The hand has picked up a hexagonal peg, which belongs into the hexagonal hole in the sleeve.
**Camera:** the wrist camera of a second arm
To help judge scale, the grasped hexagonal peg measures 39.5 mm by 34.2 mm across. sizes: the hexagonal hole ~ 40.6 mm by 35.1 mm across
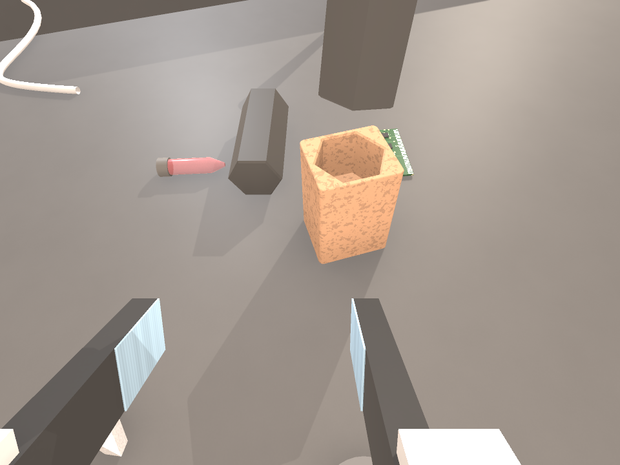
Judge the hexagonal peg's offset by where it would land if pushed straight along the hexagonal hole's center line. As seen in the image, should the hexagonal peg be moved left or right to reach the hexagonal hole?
Left

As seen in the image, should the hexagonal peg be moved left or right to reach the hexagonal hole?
Left

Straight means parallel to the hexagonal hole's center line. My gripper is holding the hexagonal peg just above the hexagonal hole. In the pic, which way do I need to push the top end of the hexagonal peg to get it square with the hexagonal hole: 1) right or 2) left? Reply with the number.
2

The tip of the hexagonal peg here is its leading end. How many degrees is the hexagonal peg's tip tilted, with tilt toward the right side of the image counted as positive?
-4°

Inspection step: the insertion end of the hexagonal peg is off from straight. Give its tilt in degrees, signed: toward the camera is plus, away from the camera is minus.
13°

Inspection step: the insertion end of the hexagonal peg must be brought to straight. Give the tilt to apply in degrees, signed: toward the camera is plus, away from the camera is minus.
-13°
